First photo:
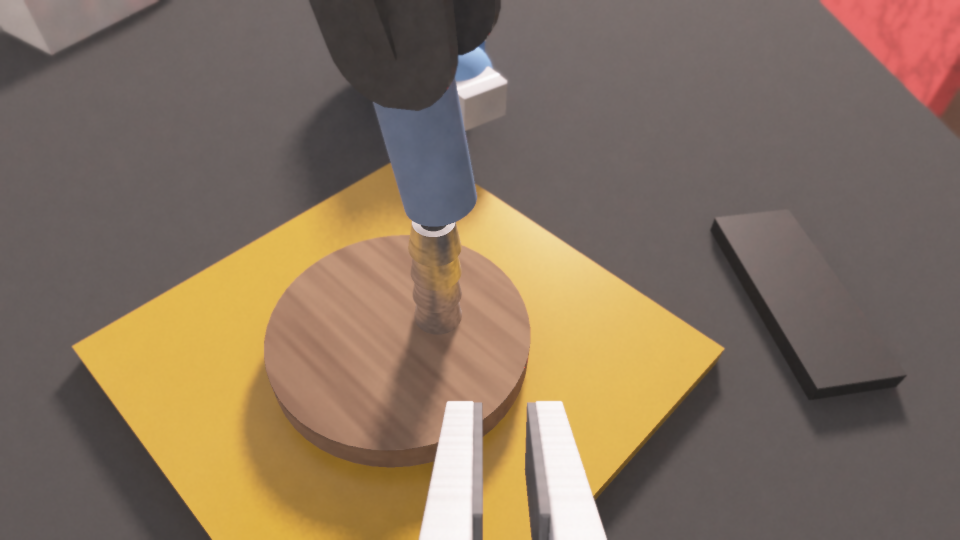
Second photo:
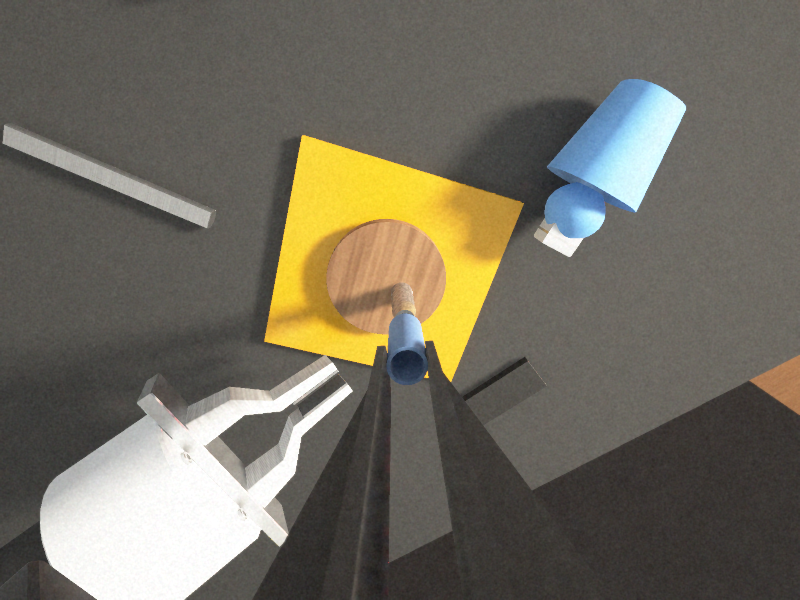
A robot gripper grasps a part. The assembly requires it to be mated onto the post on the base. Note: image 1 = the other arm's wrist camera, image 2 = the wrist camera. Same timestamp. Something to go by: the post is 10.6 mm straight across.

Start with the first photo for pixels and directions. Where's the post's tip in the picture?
(433, 221)
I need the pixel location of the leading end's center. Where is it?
(440, 202)
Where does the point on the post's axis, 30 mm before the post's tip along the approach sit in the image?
(426, 82)
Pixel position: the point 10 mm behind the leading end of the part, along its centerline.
(430, 158)
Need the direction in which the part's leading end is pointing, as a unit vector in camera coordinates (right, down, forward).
[0.14, 0.69, 0.71]
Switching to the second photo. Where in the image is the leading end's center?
(405, 329)
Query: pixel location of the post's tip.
(404, 318)
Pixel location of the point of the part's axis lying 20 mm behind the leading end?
(406, 346)
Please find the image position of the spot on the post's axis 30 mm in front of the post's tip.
(409, 356)
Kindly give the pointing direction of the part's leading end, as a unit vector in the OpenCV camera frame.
[-0.01, -0.25, 0.97]
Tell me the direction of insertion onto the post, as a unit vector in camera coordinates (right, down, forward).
[-0.04, -0.40, 0.92]
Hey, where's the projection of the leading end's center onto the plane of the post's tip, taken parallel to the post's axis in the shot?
(404, 322)
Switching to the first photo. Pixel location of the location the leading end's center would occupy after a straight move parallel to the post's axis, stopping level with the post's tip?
(441, 225)
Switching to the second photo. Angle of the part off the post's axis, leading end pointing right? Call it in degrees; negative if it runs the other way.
+1
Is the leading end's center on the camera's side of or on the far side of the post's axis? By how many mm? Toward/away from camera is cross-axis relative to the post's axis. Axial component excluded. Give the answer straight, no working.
1.8 mm to the far side
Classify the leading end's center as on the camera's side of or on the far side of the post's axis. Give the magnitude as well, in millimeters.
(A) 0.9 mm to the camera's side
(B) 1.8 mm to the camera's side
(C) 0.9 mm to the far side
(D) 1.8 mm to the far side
D
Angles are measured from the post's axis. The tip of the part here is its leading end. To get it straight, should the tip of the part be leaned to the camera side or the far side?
Lean it 9° to the camera side.
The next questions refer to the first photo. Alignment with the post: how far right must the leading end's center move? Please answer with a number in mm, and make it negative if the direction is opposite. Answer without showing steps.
-1.5
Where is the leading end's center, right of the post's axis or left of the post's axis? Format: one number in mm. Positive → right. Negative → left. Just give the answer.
+1.5
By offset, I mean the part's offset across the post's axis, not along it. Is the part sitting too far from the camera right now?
No
